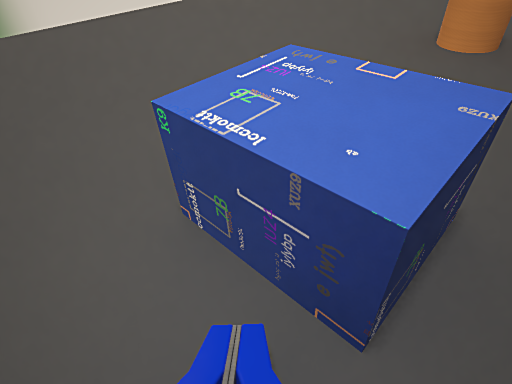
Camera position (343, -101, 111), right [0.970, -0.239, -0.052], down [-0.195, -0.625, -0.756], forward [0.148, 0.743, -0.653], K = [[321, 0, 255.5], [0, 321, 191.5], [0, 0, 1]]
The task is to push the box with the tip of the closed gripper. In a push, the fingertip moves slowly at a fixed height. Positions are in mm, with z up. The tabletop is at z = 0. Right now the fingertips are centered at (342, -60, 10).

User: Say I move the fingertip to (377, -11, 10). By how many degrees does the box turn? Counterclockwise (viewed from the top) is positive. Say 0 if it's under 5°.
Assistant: 0

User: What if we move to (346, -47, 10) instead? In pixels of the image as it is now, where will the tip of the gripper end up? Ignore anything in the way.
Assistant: (242, 318)

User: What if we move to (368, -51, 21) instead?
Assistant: (312, 294)

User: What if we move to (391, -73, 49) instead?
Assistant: (458, 287)

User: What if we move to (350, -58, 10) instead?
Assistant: (262, 346)
